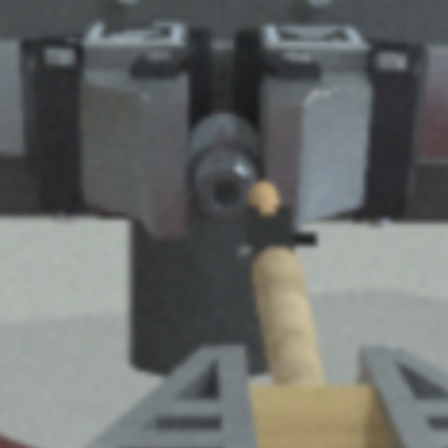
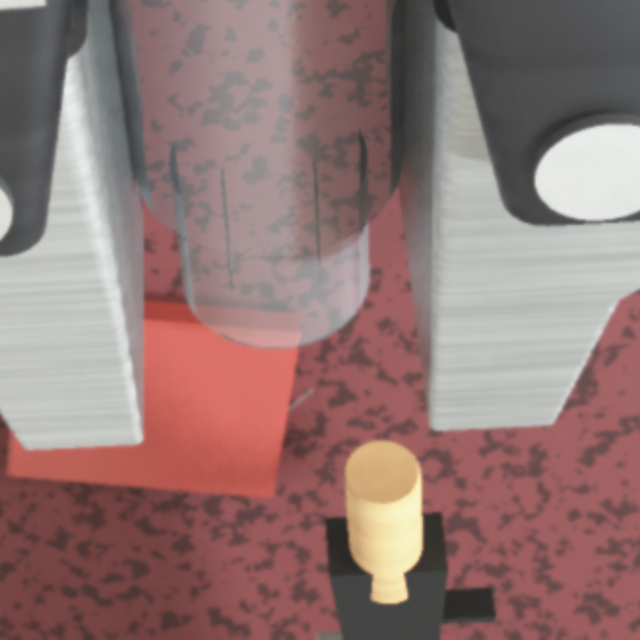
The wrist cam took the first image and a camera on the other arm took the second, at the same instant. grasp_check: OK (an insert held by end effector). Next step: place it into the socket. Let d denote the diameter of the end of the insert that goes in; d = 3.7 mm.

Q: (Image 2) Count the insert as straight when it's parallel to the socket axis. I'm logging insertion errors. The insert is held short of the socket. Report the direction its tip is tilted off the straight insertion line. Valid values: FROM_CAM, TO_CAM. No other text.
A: TO_CAM
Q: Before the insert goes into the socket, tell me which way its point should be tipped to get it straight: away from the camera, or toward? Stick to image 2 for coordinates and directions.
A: Away
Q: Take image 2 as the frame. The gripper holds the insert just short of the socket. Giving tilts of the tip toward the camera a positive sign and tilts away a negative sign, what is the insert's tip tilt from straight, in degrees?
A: +4°
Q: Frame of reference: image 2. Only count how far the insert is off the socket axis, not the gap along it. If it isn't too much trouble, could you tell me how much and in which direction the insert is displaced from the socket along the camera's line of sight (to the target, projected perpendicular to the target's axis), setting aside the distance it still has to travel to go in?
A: 3.3 mm toward the camera
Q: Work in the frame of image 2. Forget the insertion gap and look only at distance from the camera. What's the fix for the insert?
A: Move it away from the camera.
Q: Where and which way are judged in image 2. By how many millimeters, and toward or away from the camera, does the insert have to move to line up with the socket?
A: 3.3 mm away from the camera.
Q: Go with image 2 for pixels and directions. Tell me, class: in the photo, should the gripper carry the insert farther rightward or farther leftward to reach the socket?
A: It should carry it farther leftward.
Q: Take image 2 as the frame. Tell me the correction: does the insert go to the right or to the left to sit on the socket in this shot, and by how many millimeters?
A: To the left, 4.7 millimeters
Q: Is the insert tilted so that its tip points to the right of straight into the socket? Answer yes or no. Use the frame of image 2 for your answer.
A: no
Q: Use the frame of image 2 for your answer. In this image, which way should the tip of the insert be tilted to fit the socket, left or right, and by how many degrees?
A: Right, 2 degrees
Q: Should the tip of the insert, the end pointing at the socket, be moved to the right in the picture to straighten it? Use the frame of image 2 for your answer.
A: Yes
